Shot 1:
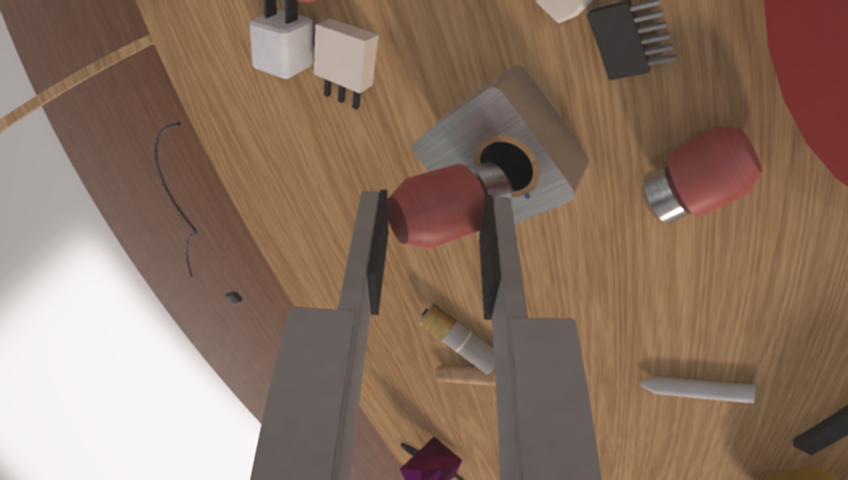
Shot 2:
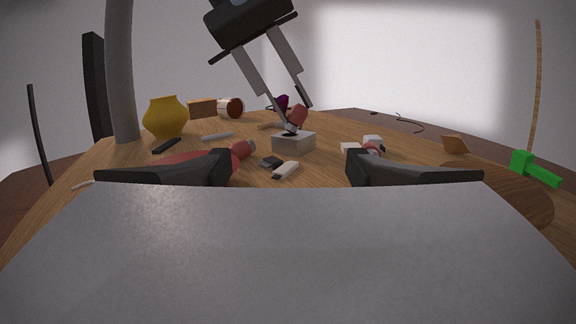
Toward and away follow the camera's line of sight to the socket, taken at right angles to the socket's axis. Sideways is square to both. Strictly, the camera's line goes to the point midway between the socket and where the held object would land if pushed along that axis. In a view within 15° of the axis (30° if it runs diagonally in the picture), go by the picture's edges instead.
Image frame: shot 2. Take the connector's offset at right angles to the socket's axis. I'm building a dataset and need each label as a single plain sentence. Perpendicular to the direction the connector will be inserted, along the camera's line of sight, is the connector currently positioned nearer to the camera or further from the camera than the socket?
It is positioned further from the camera.

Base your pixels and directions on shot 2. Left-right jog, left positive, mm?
-1 mm

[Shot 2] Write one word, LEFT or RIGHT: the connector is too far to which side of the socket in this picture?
LEFT

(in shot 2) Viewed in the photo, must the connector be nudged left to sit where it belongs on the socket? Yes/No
No

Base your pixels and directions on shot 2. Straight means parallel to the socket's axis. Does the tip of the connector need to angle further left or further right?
Further right

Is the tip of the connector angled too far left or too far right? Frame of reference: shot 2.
Too far left

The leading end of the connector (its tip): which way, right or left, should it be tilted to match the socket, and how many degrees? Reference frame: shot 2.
Right, 31°

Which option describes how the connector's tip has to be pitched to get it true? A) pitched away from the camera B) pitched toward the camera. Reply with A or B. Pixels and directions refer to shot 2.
A
